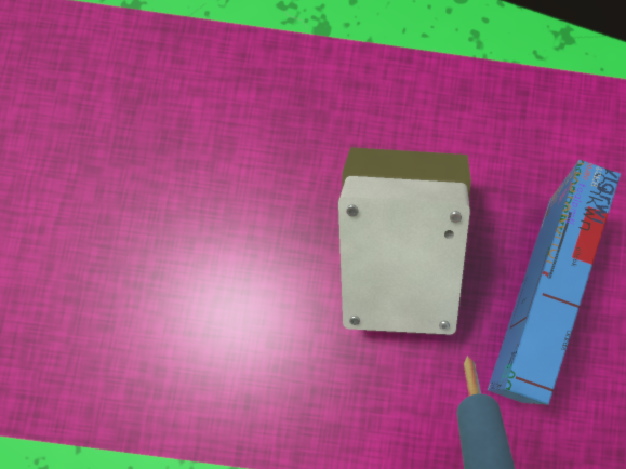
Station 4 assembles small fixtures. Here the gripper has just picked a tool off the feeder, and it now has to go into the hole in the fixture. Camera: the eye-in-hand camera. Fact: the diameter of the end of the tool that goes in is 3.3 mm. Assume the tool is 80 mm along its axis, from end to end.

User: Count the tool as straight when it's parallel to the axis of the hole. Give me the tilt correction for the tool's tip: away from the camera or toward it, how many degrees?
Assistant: Toward the camera, 12°
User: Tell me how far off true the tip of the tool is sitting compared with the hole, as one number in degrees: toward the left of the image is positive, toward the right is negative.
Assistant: 3°
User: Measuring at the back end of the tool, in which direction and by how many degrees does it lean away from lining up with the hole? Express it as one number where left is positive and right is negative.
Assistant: -3°
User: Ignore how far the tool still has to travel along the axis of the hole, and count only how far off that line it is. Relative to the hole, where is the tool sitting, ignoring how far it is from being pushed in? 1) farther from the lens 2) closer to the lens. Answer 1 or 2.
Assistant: 1
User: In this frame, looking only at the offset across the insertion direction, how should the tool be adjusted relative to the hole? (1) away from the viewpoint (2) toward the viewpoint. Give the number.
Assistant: 2
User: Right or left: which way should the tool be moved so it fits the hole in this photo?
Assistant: left
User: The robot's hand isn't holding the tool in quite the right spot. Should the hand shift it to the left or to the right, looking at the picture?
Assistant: It should shift it to the left.
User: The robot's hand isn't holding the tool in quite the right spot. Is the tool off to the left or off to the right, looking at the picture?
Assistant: It's off to the right.
